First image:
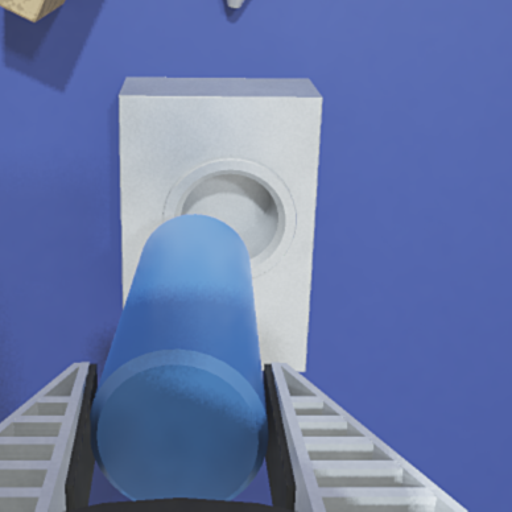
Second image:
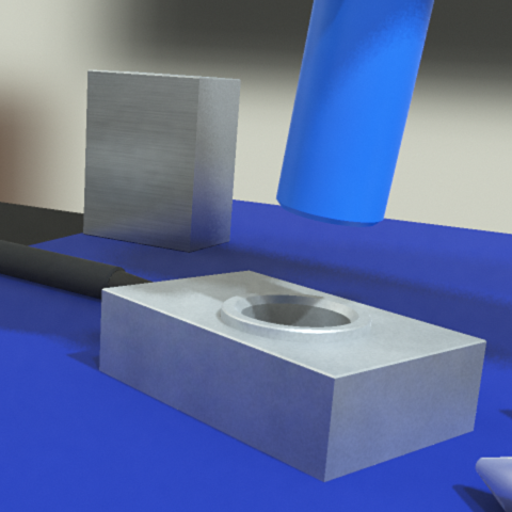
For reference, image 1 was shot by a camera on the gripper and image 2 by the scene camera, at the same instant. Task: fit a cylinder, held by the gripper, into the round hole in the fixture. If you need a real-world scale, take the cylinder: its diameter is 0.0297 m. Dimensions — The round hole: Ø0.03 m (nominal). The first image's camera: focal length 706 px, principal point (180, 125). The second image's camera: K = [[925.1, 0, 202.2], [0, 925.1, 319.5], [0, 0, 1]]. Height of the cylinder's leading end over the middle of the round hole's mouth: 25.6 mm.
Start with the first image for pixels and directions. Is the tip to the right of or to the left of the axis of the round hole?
left
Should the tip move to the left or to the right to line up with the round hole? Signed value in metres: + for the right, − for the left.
+0.0106
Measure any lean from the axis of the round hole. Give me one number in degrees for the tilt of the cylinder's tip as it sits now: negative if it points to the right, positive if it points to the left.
-2°
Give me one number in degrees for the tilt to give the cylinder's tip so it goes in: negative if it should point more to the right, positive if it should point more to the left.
+2°
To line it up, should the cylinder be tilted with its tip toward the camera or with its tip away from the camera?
Tilt it 6° with its tip toward the camera.
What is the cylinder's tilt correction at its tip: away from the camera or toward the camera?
The tip needs 6° toward the camera.
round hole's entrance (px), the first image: (229, 222)
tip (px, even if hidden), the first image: (195, 265)
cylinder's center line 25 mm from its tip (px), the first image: (191, 304)
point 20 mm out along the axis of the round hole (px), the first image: (233, 252)
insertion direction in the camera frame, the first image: [0.02, -0.28, 0.96]
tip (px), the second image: (328, 213)
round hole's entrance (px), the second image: (296, 310)
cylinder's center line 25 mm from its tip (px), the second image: (347, 122)
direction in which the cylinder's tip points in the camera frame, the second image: [-0.16, 0.94, 0.31]
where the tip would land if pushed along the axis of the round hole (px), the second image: (319, 304)
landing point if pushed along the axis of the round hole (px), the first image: (194, 225)
